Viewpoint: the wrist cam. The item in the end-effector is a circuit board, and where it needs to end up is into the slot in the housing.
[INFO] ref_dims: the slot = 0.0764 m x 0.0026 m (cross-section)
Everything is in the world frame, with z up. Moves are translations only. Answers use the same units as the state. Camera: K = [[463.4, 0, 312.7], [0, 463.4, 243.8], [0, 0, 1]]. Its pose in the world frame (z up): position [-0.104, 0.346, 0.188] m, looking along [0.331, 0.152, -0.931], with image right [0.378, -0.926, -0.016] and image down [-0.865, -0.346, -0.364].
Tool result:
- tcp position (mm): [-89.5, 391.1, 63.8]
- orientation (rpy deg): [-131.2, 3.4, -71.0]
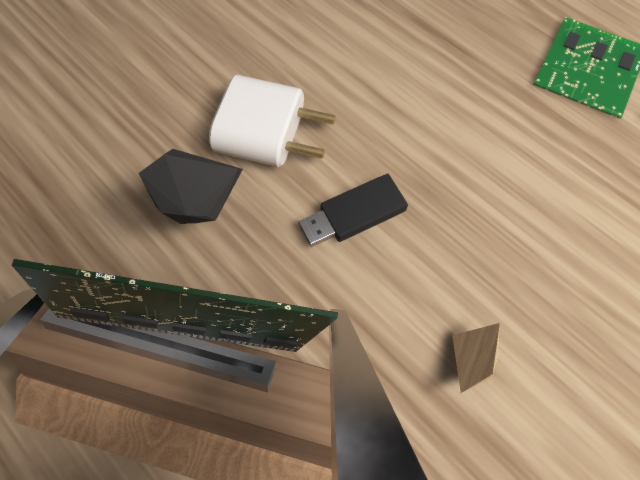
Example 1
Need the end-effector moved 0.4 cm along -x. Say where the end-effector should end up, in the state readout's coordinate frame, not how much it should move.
[-93.5, 391.1, 63.8]
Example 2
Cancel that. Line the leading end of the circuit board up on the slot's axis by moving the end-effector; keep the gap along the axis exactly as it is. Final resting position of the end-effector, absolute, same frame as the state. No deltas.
[-90.5, 402.4, 63.6]
